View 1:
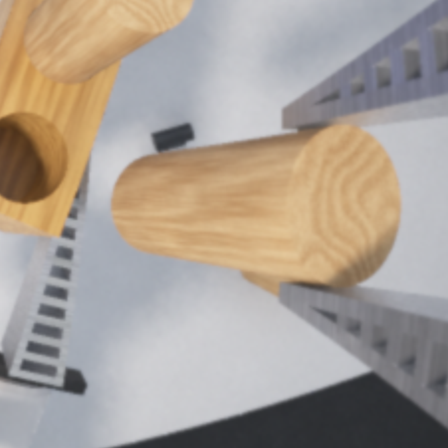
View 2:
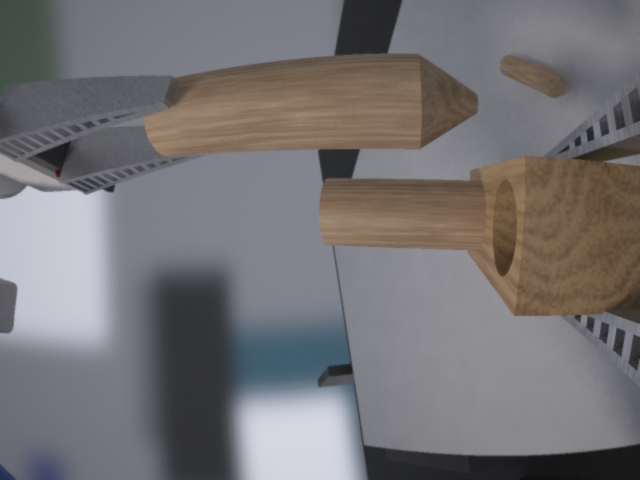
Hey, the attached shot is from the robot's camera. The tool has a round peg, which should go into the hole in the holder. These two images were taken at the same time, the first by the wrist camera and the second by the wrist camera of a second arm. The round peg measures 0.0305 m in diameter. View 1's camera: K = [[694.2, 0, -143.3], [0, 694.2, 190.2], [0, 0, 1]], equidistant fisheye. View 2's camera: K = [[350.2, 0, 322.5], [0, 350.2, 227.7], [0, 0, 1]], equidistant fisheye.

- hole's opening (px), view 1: (24, 157)
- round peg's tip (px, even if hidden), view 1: (133, 203)
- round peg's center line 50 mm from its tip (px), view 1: (204, 204)
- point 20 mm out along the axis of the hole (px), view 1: (39, 151)
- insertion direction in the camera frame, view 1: [0.00, 0.04, 1.00]
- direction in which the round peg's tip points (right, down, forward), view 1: [0.00, 0.01, 1.00]
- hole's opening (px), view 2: (503, 227)
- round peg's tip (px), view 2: (476, 103)
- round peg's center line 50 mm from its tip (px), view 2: (320, 103)
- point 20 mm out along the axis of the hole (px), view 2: (443, 225)
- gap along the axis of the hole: 9.4 mm
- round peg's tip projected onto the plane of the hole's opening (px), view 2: (504, 105)
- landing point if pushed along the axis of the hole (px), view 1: (123, 204)

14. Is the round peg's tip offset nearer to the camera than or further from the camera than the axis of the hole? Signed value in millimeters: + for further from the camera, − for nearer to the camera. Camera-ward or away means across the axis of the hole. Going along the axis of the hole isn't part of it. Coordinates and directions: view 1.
32.4

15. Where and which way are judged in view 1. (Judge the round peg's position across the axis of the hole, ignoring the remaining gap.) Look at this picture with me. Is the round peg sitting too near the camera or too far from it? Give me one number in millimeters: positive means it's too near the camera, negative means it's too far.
-32.4 mm

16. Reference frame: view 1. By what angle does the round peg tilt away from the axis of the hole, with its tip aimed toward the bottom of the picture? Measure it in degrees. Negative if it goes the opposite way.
-1.6

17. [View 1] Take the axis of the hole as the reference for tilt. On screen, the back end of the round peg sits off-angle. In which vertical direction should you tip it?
Up

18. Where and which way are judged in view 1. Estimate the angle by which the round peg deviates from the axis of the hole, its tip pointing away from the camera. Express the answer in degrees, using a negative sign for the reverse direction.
0.4

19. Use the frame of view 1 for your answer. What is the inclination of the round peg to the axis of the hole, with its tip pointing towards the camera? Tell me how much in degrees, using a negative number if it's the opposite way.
-0.4

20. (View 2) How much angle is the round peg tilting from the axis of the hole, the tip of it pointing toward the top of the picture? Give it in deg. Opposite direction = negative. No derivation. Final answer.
-0.6
